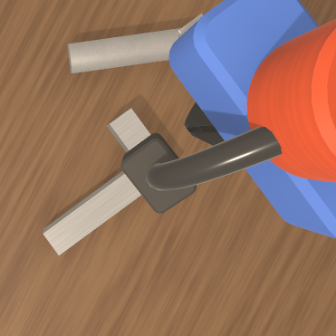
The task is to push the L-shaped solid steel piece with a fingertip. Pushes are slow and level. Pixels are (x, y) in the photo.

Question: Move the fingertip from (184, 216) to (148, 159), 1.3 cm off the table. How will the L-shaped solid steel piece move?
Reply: It slides, and turns counterclockwise by about 20° (seen from above).
